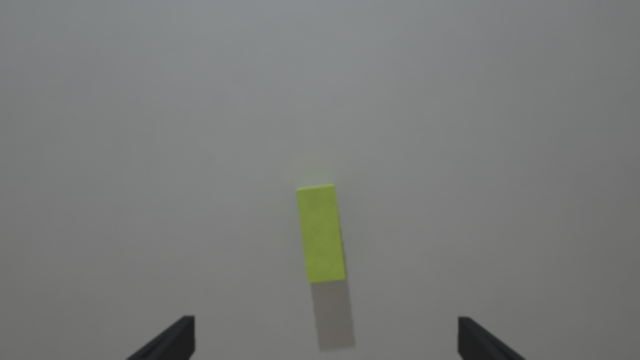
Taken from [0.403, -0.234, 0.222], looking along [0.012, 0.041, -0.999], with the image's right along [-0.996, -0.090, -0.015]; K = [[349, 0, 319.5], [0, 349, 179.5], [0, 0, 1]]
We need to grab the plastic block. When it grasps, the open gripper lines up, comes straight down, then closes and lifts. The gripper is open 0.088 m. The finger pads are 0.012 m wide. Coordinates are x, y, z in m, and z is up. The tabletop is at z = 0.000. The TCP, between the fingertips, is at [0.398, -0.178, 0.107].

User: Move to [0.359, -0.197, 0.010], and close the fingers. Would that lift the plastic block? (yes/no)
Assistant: no

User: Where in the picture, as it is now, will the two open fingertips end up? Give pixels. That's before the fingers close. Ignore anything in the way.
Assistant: [320, 233] and [464, 233]

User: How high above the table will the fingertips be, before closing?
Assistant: 0.010 m

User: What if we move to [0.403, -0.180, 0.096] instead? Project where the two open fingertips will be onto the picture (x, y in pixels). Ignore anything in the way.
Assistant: [193, 313] and [432, 314]
